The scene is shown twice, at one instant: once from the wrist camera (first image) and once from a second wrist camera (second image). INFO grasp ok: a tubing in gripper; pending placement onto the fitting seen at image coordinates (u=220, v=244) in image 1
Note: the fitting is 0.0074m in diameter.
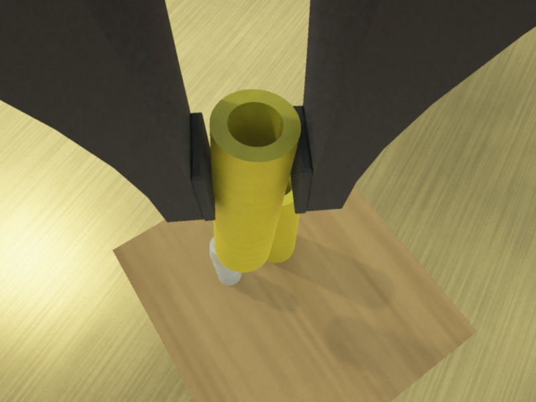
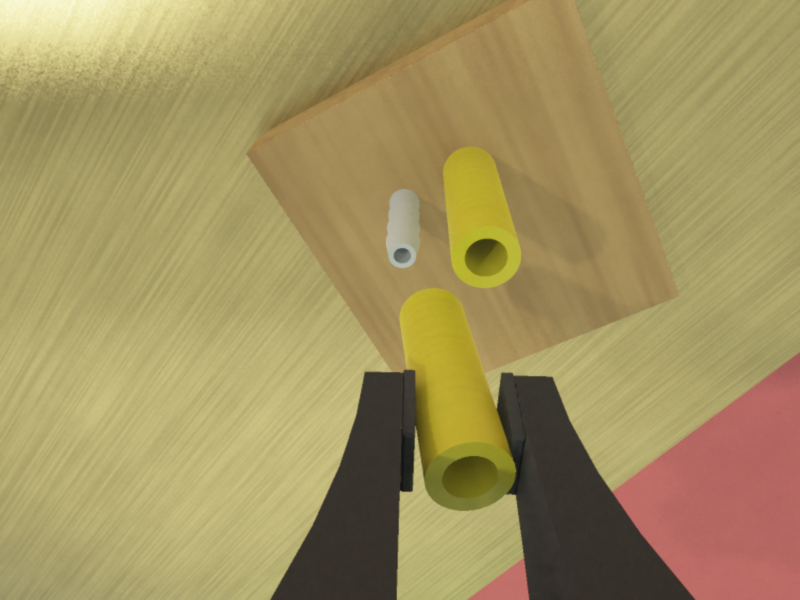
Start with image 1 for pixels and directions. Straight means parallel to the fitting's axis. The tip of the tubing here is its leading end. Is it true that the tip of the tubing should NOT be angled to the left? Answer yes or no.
yes

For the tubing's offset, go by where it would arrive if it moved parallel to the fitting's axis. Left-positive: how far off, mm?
-5.0 mm

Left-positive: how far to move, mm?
5.0 mm

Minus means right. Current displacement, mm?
-5.0 mm

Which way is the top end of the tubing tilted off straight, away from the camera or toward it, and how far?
Away from the camera, 1.6 degrees

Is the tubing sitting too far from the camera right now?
No

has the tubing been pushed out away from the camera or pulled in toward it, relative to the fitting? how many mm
pulled in toward the camera, 6.9 mm

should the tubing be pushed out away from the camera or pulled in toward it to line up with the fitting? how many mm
pushed out away from the camera, 6.9 mm
